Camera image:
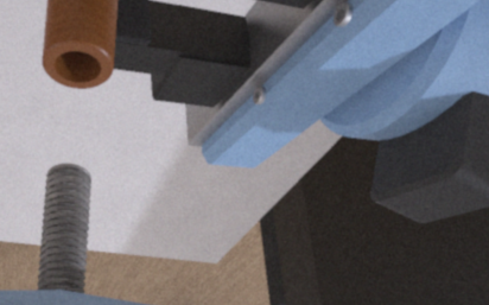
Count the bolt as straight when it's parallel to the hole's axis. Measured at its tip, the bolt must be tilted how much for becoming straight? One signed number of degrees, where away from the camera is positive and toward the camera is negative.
-8°
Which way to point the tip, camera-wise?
Toward the camera.
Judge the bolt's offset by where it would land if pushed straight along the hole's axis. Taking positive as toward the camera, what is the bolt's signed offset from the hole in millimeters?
+4.7 mm
